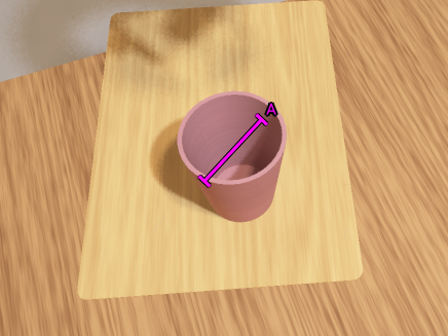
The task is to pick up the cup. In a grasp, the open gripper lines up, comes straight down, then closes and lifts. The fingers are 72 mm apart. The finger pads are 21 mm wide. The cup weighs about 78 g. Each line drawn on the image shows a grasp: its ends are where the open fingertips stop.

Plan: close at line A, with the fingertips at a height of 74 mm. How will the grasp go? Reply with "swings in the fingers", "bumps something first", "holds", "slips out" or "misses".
bumps something first
